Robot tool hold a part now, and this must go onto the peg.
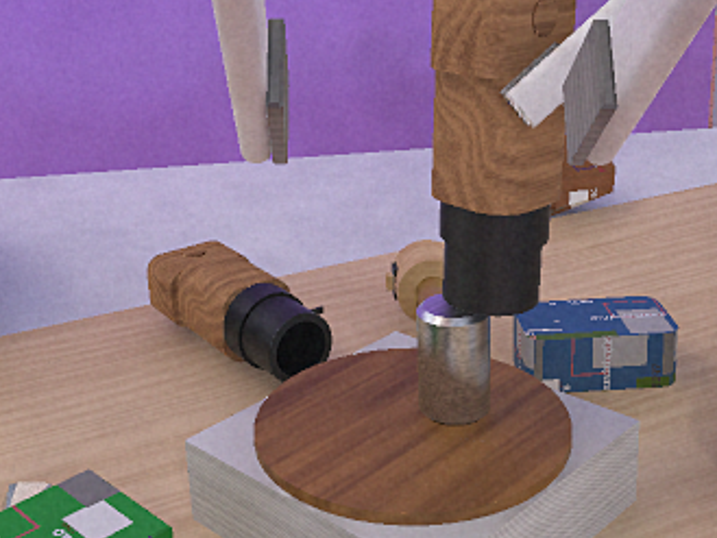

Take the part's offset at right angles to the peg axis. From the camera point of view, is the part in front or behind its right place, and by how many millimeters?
Behind, 3.2 mm

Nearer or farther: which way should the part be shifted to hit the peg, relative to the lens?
Nearer

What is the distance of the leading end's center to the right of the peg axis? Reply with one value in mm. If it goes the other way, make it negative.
9.8

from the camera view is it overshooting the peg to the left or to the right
to the right

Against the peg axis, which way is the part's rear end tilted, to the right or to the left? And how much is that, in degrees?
Right, 3°
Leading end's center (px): (490, 297)
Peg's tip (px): (453, 305)
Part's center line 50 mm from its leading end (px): (499, 112)
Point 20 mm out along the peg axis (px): (451, 233)
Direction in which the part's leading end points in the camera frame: [0.00, 0.96, 0.29]

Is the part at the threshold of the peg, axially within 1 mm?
Yes
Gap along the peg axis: 0.8 mm
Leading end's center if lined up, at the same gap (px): (452, 302)
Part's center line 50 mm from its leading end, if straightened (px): (489, 113)
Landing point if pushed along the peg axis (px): (490, 300)
